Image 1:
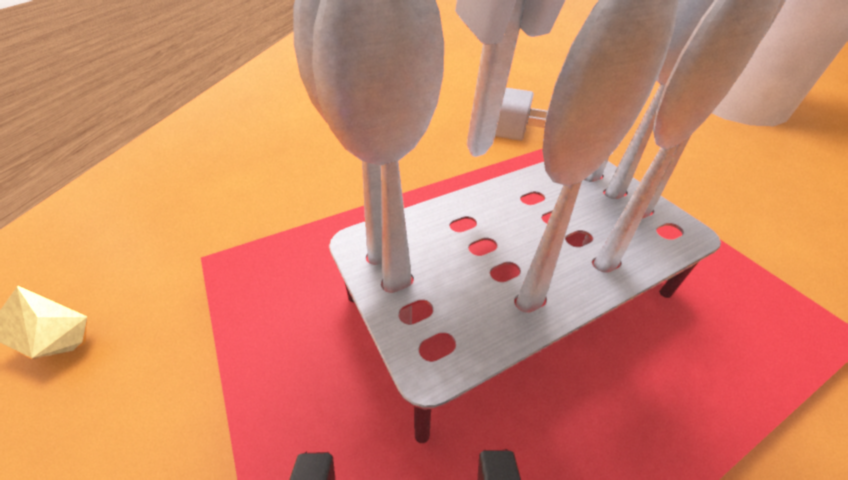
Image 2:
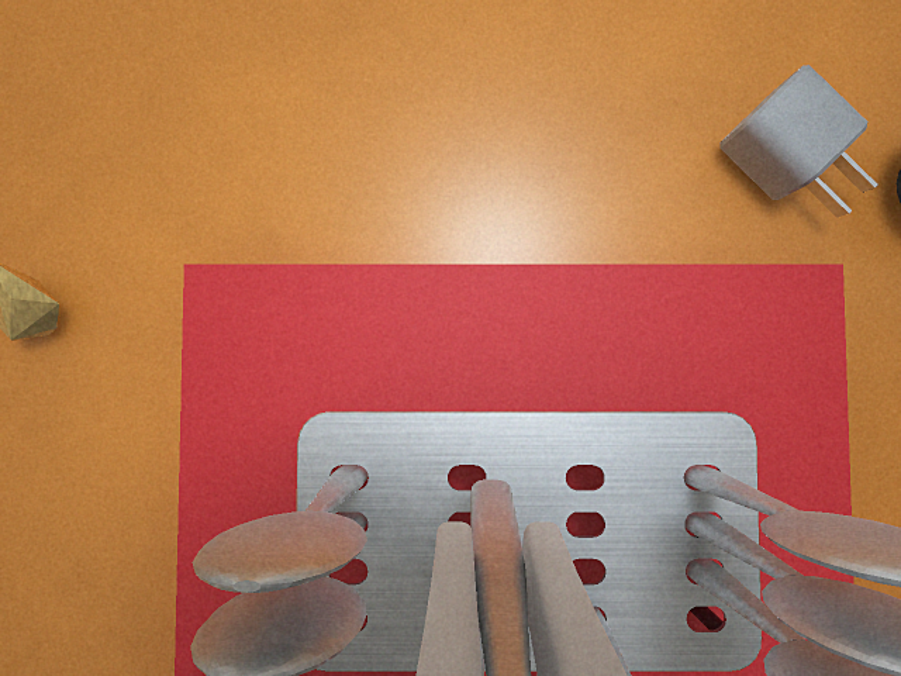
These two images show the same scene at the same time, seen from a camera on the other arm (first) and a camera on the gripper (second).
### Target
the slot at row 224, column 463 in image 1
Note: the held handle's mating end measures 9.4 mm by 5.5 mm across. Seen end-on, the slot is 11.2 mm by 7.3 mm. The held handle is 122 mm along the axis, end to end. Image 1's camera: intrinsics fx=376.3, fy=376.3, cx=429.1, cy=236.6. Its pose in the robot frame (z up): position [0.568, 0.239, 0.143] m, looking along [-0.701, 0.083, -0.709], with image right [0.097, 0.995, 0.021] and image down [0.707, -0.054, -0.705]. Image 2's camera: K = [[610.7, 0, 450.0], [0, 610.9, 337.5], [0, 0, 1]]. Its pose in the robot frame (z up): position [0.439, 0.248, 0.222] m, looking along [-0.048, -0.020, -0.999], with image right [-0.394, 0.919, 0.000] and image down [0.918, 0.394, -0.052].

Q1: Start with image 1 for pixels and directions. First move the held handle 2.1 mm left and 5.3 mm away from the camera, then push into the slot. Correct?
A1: No. That move goes the wrong way. Tilt the held handle's back end 3 degrees left and 7 degrees away from the camera, pivoting on its leading end. Move the held handle 2.1 mm left and 5.3 mm toward the camera. Then push it straight in.
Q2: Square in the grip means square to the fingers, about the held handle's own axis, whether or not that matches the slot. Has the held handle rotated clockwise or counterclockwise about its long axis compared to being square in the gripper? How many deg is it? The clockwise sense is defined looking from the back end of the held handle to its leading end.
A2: 0 degrees
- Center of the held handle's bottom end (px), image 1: [478, 152]
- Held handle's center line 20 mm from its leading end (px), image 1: [488, 98]
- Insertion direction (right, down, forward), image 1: [-0.02, 0.71, 0.71]
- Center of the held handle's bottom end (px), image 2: [490, 486]
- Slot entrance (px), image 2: [467, 477]
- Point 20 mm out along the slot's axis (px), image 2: [469, 491]
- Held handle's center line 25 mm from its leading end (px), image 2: [494, 527]
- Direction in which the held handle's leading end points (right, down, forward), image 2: [0.04, -0.08, 1.00]
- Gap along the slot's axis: 28.2 mm
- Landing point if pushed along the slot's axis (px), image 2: [484, 467]
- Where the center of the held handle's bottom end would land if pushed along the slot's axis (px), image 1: [469, 215]
